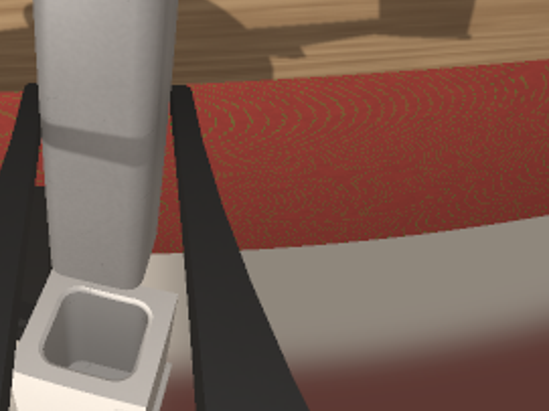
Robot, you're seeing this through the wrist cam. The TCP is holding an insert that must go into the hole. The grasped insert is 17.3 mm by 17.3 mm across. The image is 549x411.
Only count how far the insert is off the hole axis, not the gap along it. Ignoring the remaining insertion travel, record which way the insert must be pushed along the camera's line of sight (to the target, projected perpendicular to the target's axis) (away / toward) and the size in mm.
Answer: Toward, 8.6 mm
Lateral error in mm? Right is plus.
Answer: 1.6 mm
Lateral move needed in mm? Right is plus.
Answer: -1.6 mm
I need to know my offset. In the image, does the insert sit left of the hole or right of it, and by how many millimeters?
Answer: Right of it, 1.6 mm
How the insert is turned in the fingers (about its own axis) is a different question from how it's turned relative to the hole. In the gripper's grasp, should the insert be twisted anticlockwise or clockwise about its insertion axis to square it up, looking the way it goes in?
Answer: Anticlockwise
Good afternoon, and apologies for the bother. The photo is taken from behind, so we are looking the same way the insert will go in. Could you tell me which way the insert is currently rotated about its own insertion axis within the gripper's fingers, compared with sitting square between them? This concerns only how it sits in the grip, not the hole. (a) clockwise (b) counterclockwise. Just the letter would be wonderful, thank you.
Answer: a
